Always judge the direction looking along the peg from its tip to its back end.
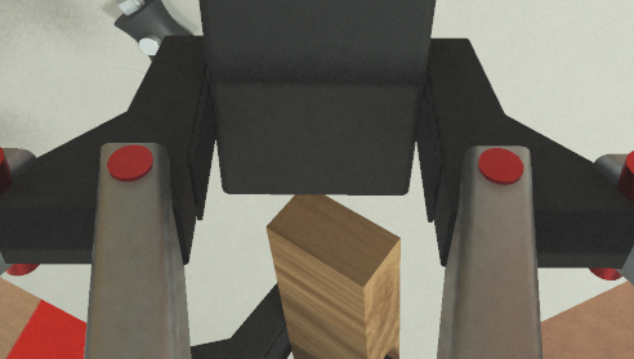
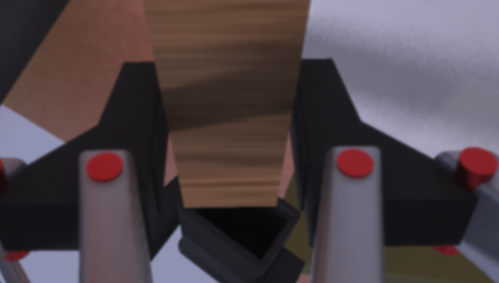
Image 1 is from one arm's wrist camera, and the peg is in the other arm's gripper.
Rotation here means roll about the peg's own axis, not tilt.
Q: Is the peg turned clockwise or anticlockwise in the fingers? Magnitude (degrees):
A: 0°
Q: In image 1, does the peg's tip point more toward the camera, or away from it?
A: toward
